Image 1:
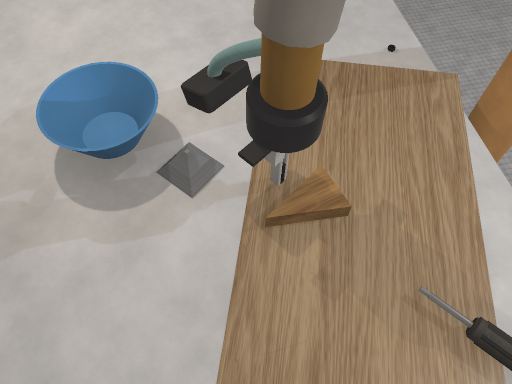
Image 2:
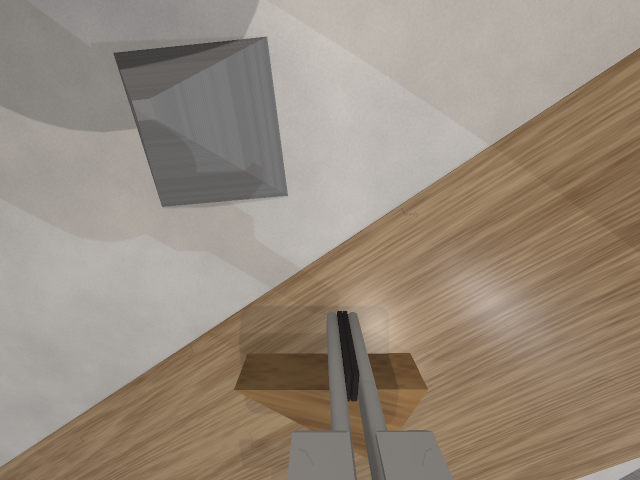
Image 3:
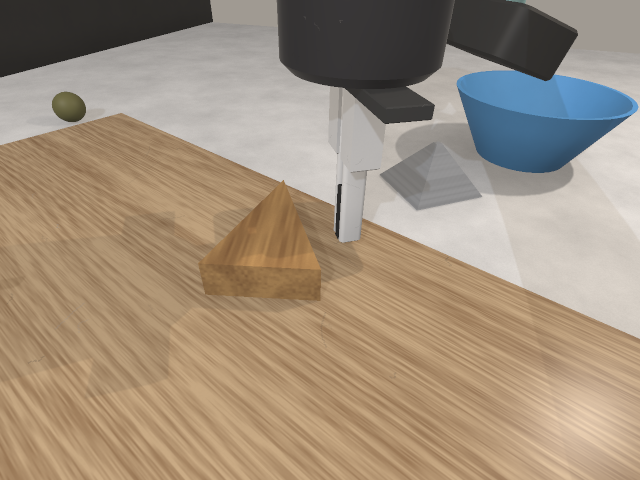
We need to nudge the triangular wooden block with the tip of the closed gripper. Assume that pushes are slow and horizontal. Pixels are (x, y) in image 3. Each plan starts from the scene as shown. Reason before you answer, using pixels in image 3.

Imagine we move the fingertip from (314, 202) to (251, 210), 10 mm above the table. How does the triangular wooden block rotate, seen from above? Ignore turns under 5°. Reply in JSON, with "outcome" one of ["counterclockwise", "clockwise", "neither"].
Center of mass: (270, 246)
Looking along the push, its line passes 41 mm right of the center of mass.
Pushing on the right turns it counterclockwise.
Answer: {"outcome": "counterclockwise"}

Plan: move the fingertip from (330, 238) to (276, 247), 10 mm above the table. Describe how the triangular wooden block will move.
Center of mass: (270, 246)
The line of the push goes through the center of mass.
That leaves almost no lever to turn it.
Answer: It slides along with almost no turn.

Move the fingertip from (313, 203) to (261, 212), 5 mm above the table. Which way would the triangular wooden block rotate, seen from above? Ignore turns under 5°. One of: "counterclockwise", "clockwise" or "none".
Center of mass: (270, 246)
Looking along the push, its line passes 45 mm right of the center of mass.
Pushing on the right turns it counterclockwise.
Answer: counterclockwise
